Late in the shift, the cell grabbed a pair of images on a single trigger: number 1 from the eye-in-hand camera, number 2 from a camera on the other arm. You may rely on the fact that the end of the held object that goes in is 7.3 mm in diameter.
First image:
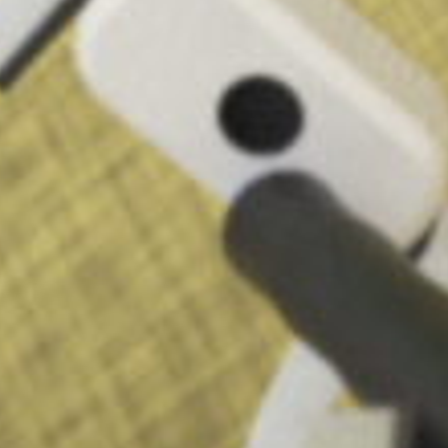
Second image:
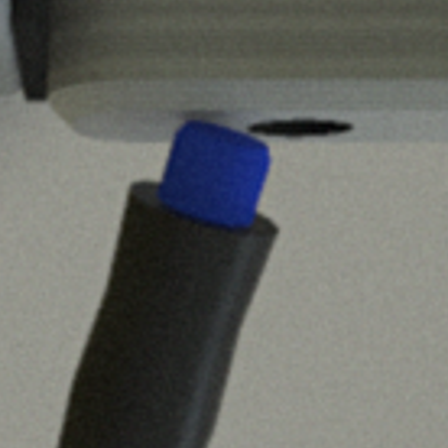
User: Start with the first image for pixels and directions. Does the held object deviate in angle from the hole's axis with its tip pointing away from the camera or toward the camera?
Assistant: away
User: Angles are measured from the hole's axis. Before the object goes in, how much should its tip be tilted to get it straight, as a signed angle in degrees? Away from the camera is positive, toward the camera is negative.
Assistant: -12.2°
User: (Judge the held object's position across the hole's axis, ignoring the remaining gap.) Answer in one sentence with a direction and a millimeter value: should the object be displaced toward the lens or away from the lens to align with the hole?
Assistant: It should be displaced 8.2 mm toward the lens.
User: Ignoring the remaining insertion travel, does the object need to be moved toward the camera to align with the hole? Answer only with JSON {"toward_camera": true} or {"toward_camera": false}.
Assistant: {"toward_camera": true}
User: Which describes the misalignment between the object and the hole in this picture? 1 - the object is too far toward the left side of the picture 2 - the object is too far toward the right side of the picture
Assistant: 2
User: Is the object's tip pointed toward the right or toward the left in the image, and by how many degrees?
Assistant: Toward the left, 23.0°
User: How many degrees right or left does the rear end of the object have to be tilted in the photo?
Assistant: 23.0° left.
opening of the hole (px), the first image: (260, 116)
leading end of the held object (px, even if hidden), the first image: (262, 209)
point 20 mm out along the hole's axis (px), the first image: (230, 203)
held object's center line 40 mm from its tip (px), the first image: (431, 372)
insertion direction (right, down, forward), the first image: [0.01, -0.36, 0.93]
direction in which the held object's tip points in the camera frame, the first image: [-0.43, -0.27, 0.86]
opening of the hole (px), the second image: (299, 128)
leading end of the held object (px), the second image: (227, 134)
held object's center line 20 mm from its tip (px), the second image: (149, 386)
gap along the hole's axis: 0.15 cm
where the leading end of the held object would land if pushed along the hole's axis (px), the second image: (227, 113)
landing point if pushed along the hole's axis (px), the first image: (264, 203)
